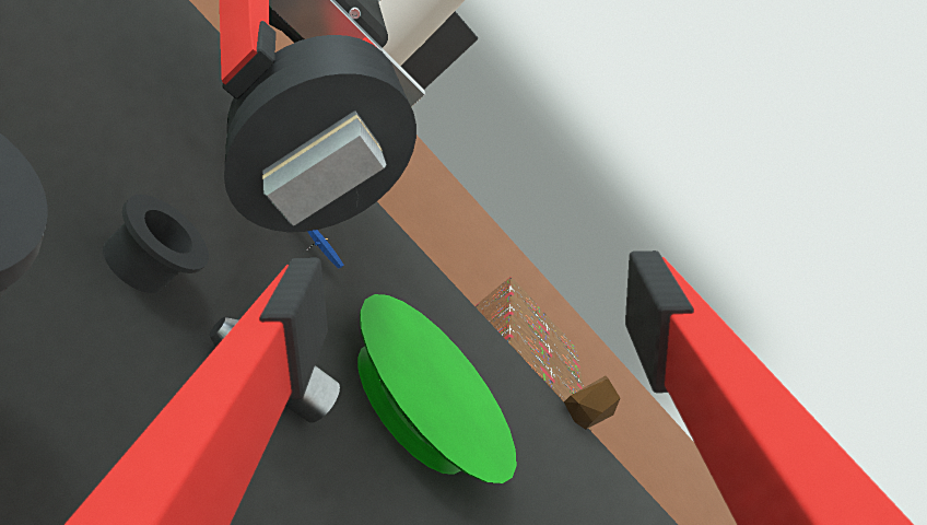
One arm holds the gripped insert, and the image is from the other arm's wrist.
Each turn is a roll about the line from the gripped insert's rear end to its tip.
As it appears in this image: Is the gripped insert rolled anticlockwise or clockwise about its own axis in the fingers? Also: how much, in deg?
11 degrees clockwise
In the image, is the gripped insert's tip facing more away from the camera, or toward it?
toward
